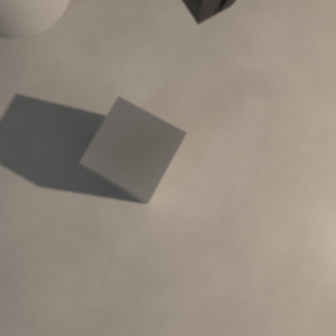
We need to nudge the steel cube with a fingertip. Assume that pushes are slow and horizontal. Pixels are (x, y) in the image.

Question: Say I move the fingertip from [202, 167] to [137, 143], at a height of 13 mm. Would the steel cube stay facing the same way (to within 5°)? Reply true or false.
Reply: false
